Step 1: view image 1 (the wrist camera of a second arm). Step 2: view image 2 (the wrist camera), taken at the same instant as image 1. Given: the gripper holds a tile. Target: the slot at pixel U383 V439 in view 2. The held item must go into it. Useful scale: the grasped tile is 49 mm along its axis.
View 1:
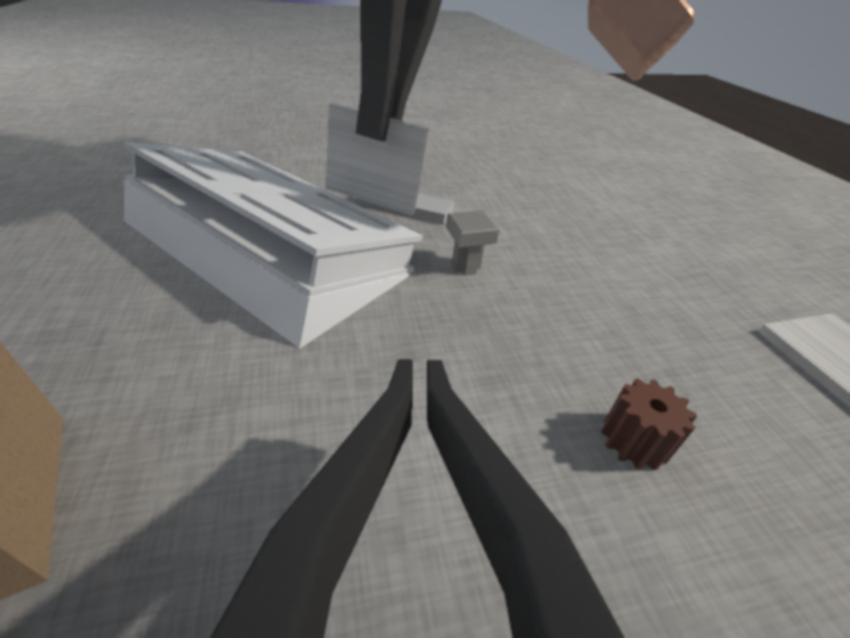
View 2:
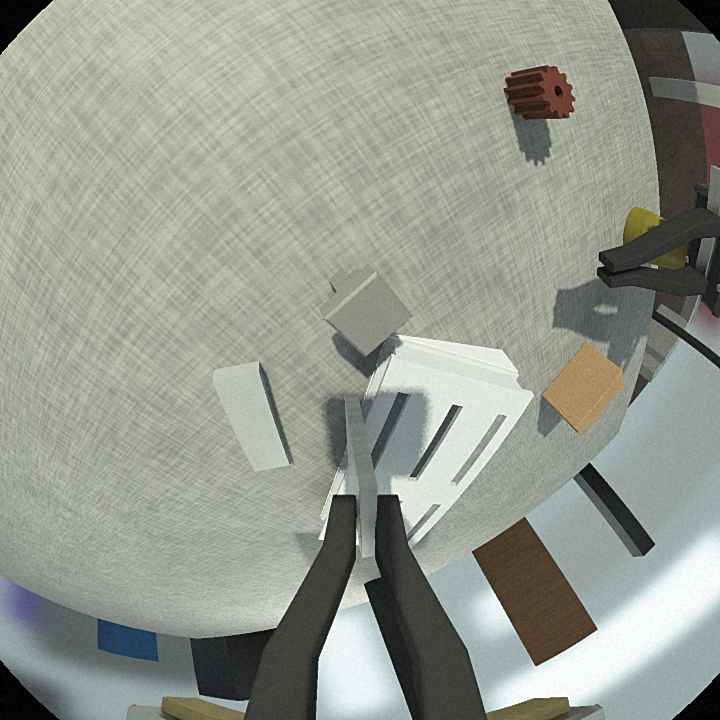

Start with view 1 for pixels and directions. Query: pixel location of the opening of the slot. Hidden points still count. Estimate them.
[351, 209]
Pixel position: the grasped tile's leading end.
[369, 200]
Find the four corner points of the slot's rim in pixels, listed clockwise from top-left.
[313, 193], [321, 193], [392, 226], [385, 227]
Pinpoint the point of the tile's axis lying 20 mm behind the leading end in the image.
[372, 168]
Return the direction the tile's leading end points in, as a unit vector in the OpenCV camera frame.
[-0.17, 0.82, 0.55]
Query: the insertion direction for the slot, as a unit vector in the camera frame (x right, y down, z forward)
[-0.25, 0.87, 0.43]
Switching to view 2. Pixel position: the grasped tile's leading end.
[352, 441]
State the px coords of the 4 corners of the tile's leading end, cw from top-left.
[344, 393], [357, 392], [359, 476], [349, 477]
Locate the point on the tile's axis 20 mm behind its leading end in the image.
[358, 473]
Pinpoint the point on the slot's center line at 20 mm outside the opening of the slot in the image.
[385, 469]
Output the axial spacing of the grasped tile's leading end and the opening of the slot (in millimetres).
4.6
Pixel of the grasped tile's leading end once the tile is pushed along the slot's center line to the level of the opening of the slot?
[353, 434]
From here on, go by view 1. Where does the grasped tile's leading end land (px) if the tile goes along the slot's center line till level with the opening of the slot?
[367, 207]
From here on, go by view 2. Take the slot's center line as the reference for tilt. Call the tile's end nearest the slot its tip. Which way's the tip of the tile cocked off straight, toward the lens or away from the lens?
Toward
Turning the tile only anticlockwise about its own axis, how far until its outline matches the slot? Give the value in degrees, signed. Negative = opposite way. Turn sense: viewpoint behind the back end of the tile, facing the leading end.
-16
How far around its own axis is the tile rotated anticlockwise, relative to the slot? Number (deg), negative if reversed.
16
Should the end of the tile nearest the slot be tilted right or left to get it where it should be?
right
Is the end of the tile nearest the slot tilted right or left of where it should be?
left
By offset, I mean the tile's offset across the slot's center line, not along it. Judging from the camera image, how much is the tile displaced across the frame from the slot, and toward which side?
15.5 mm toward the left
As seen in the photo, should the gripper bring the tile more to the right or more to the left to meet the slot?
It should bring it more to the right.
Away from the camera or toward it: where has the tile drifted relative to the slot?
Toward it
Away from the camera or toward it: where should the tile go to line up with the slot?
Away from it
